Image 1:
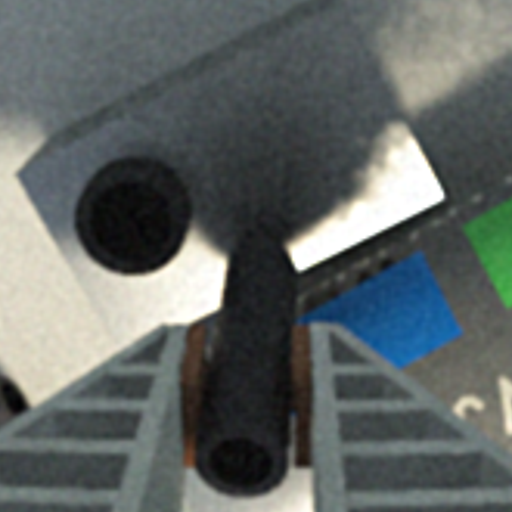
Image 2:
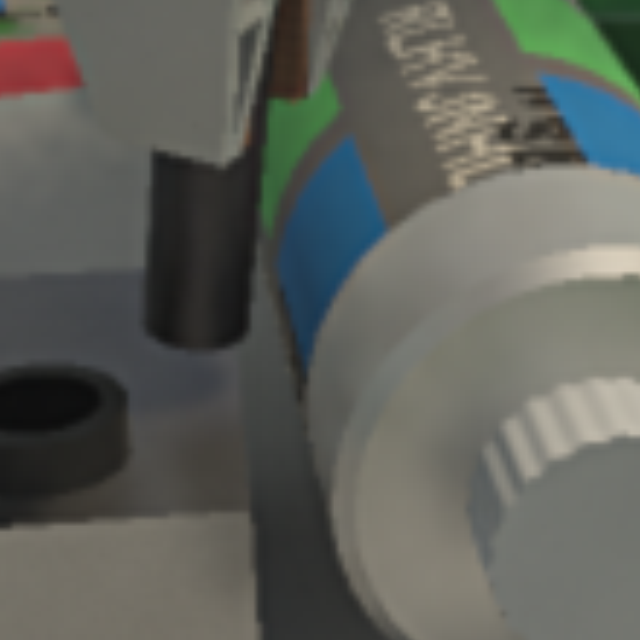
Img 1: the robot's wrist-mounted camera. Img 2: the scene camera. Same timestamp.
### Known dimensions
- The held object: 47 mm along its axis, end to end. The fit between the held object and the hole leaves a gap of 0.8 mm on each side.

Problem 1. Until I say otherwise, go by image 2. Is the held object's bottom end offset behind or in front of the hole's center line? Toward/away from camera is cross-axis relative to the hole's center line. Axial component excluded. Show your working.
Image 2: tip at [195, 323], hole at [37, 403]
Image 1: tip at [261, 272], hole at [131, 222]
Let g be the gap along the axis, d the offset away from image 2's camera, and s the offset to the right in image 2
s ≈ 16.6 mm
In image 2 it looks 6.9 mm out along the axis: 0.89 g + 0.46 d - 0.02 s = 6.9
In image 1 it looks -1.4 mm out along the axis: 0.32 g - 0.78 d + 0.53 s = -1.4
Solving: g = 1.1 mm, d = 13.5 mm
So: behind
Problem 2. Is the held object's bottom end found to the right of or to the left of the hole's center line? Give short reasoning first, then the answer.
Tip at [195, 323], hole at [37, 403]
Gap along the axis ≈ 1.0 mm
Pushed straight in, it lands at [196, 332]
Its miss has a component of 163.9 px to the right
Scale that way ≈ 9.87 px/mm
Offset = 163.9 / 9.87 = 16.6 mm
So: right
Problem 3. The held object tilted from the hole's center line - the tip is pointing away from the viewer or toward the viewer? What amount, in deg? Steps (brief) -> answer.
Tip at [195, 323]
10 mm back along its center line: [201, 242]
If it were straight, that would be at [189, 237]
The difference has a component of 4.0 px toward the viewer
At about 3.91 px/mm, that's 4.0 / 3.91 = 1.0 mm
Its back end leans asin(1.0 / 10) = 6° that way, so its tip points away from the viewer
So: 6° away
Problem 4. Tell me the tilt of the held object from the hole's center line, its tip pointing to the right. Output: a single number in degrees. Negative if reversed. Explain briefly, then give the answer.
Tip at [195, 323]
10 mm back along its center line: [201, 242]
If it were straight, that would be at [189, 237]
The difference has a component of 11.7 px to the right
At about 9.72 px/mm, that's 11.7 / 9.72 = 1.2 mm
Its back end leans asin(1.2 / 10) = 7° that way, so its tip points to the left
So: -7
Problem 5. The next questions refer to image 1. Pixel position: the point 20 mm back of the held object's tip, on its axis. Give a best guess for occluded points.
[254, 341]
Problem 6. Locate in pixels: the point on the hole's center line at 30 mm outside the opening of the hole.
[99, 289]
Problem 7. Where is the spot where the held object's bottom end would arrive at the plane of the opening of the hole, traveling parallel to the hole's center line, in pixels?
[261, 270]
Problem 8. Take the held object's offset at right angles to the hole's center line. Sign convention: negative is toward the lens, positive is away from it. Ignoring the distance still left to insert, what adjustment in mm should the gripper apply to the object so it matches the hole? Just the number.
-2.4
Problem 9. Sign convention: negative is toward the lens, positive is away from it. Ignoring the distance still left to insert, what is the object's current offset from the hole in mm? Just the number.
2.4
